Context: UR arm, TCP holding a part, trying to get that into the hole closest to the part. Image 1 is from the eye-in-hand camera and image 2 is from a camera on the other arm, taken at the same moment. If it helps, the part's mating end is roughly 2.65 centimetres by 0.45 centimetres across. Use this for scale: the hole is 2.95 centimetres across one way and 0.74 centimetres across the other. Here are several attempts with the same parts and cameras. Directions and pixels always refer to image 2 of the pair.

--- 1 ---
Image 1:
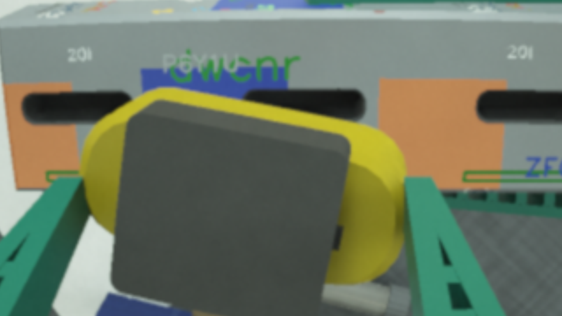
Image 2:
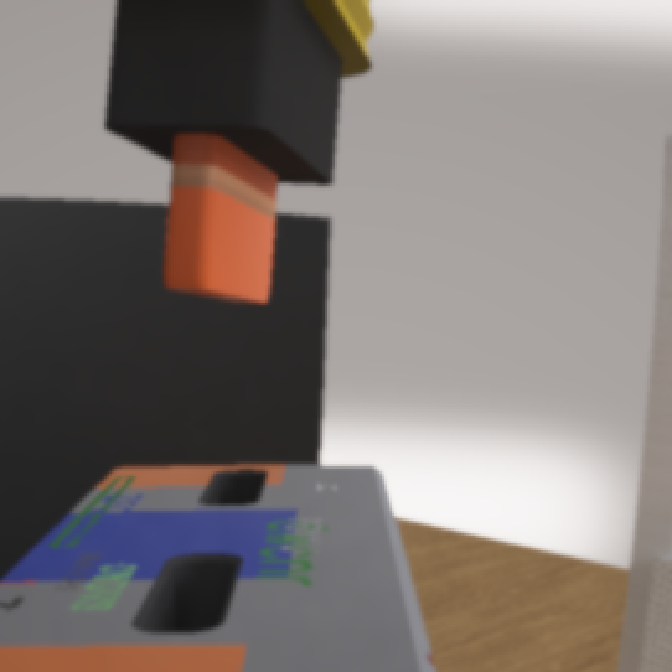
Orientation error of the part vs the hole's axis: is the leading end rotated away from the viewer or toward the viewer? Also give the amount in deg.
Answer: 3° toward

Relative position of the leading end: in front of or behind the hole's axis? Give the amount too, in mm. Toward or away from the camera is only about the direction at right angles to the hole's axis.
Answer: 3.2 mm behind
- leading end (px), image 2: [220, 295]
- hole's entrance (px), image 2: [192, 588]
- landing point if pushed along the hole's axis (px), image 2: [227, 579]
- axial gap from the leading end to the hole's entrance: 30.2 mm

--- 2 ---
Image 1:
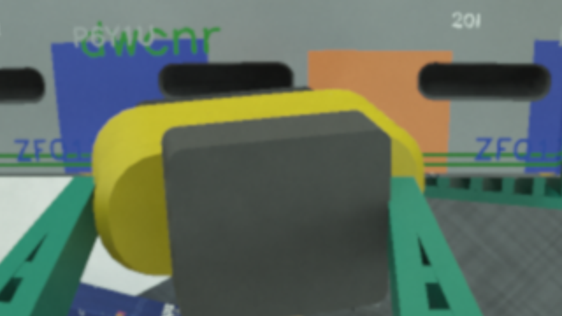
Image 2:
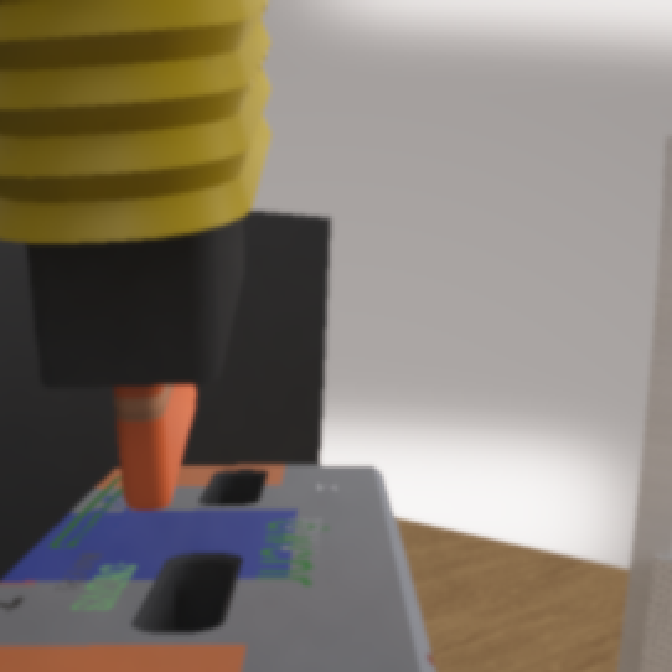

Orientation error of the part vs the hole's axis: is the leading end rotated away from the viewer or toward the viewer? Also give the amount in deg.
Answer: 17° away

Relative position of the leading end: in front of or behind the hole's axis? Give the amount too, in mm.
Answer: 0.7 mm behind
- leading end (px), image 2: [163, 451]
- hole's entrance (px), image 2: [192, 588]
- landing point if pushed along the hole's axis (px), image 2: [168, 587]
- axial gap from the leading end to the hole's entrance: 14.5 mm
